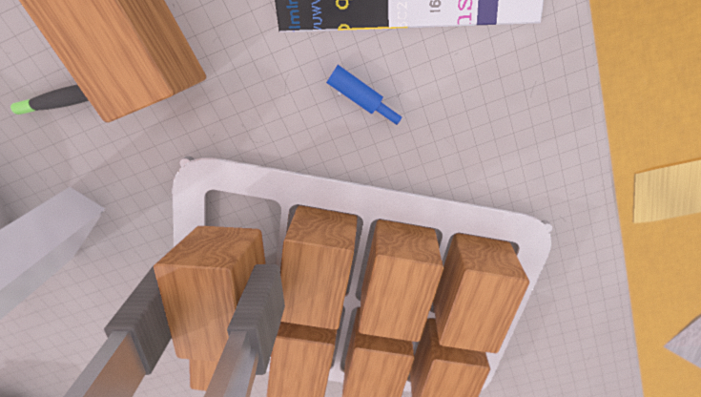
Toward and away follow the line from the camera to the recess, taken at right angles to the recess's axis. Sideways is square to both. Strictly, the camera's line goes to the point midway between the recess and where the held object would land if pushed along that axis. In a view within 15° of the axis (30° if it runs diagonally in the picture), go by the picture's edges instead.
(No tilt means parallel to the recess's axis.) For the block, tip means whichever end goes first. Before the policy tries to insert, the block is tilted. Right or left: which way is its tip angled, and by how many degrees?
Right, 6 degrees

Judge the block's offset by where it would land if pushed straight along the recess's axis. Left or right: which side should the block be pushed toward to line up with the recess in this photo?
left

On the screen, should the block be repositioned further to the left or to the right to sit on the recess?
It should be repositioned further to the left.

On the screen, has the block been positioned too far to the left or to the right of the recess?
It has been positioned too far to the right.

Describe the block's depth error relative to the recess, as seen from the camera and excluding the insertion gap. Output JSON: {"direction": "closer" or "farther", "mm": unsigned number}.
{"direction": "farther", "mm": 2.1}

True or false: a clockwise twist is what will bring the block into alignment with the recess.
True

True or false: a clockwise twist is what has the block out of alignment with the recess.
False
